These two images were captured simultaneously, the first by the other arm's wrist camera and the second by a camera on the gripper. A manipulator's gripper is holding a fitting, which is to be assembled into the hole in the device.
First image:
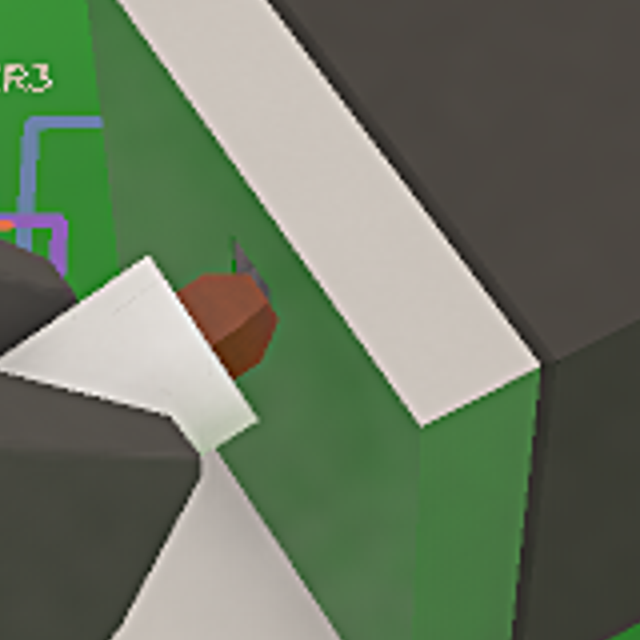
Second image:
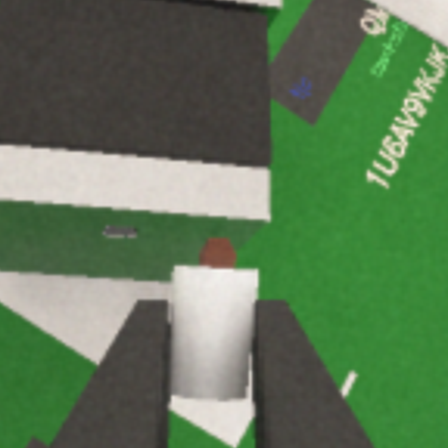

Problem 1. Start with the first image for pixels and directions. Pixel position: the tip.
(264, 297)
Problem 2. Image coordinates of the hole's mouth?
(251, 283)
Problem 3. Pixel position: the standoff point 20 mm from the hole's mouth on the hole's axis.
(17, 396)
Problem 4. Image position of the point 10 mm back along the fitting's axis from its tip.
(140, 378)
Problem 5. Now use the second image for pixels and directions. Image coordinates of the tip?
(218, 238)
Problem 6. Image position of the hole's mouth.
(121, 231)
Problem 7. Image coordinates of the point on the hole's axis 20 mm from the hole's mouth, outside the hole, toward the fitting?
(117, 338)
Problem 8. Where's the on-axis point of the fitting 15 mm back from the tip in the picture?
(212, 329)
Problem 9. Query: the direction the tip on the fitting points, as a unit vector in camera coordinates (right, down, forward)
[0.07, -1.00, 0.05]
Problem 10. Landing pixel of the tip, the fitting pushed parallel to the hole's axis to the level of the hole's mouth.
(218, 204)
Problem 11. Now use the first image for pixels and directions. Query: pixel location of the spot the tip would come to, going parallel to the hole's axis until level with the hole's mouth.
(338, 260)
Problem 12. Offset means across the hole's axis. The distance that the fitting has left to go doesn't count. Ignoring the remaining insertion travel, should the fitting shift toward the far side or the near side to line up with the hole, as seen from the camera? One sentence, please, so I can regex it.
It should shift toward the far side.
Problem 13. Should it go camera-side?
No.
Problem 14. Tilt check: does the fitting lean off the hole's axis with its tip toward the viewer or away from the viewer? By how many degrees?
13 degrees toward
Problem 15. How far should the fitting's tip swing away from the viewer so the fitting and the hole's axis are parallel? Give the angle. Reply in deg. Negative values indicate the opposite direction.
+13
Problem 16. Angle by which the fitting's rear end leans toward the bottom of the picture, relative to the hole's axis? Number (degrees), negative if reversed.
+8
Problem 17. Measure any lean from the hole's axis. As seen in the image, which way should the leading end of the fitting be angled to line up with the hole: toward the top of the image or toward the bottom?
bottom
